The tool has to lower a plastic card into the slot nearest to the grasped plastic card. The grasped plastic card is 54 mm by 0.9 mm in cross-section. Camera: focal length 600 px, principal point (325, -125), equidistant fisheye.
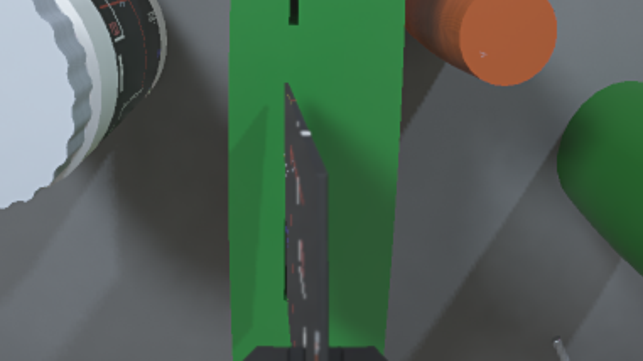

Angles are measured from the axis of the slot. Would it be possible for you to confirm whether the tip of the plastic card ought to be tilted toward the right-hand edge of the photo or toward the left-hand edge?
It ought to be tilted toward the right-hand edge.

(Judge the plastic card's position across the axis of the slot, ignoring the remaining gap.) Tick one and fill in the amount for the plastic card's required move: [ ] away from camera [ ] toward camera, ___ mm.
Away from camera, 6 mm

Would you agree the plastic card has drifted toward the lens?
Yes

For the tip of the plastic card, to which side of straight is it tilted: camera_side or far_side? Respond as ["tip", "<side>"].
["tip", "far_side"]

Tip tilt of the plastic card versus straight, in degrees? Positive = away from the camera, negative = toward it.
+8.4°

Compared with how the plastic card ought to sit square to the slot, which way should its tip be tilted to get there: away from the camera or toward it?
Toward it
